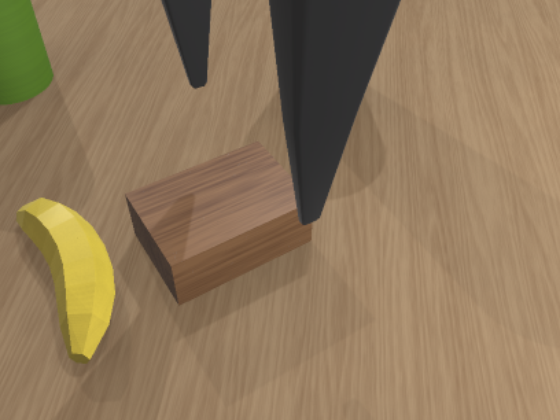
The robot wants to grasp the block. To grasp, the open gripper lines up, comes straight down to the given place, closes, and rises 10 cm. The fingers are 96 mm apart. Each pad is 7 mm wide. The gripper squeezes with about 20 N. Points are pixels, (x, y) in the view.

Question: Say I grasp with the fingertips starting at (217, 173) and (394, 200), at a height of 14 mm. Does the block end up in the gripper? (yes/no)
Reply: no
